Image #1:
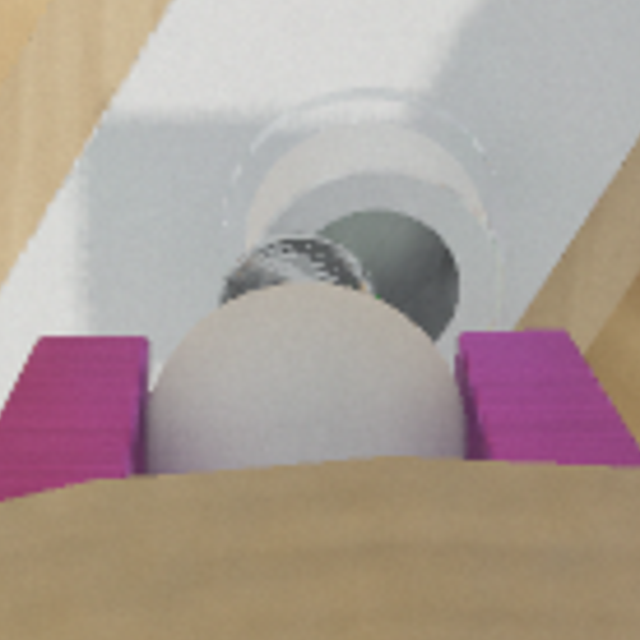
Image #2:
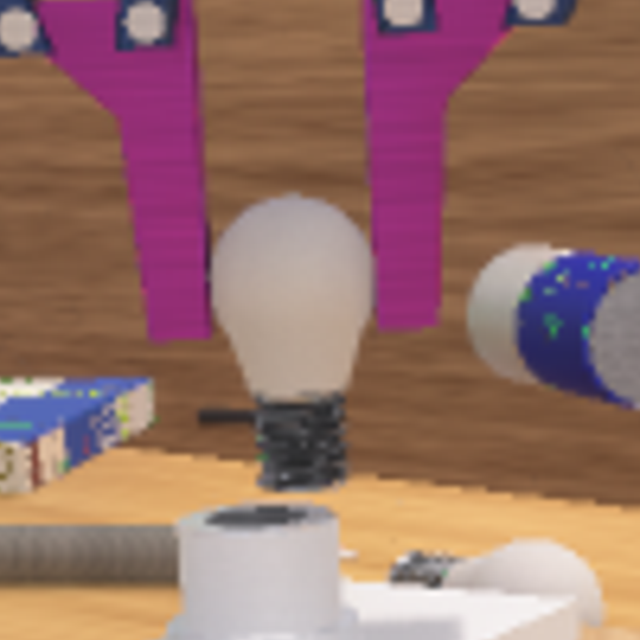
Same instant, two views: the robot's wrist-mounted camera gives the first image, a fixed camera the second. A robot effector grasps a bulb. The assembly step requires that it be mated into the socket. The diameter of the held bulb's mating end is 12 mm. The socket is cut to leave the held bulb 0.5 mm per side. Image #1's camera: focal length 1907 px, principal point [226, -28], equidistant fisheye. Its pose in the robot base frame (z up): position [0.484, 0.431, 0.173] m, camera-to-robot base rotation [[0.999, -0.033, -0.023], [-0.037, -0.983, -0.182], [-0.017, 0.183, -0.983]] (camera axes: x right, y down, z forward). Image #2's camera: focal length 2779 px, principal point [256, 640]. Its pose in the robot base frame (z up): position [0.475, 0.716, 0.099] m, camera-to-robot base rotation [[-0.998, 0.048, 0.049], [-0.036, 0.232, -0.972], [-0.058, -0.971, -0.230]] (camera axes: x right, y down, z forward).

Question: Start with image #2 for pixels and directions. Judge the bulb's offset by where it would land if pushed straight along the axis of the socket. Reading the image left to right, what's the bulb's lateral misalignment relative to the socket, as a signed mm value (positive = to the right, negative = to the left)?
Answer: +6.0 mm
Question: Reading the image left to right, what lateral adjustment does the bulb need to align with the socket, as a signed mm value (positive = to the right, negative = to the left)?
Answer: -6.0 mm
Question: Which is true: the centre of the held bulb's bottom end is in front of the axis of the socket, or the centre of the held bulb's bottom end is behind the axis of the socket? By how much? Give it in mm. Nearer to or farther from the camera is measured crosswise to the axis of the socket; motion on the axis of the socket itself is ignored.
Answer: in front, 0.7 mm
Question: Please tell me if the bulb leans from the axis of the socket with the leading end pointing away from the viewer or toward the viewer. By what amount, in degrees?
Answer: 0.0°
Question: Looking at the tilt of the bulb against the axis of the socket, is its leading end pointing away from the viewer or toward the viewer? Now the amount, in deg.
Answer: 0.0°
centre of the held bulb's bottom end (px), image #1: [298, 304]
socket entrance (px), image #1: [375, 289]
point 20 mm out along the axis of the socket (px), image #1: [392, 390]
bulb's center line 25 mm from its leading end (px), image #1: [305, 442]
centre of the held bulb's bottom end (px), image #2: [304, 485]
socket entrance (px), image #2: [257, 516]
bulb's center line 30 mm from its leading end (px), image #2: [290, 239]
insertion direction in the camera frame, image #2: [0.06, 0.97, 0.23]
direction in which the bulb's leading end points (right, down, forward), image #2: [0.06, 0.97, 0.23]
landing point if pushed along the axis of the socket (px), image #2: [305, 515]
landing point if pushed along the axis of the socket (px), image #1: [297, 287]
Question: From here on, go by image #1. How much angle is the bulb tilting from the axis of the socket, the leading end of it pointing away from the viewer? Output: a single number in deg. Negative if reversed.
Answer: 0.0
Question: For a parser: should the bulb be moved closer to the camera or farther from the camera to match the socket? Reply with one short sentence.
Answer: It should be moved farther from the camera.
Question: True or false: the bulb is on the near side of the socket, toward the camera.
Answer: True
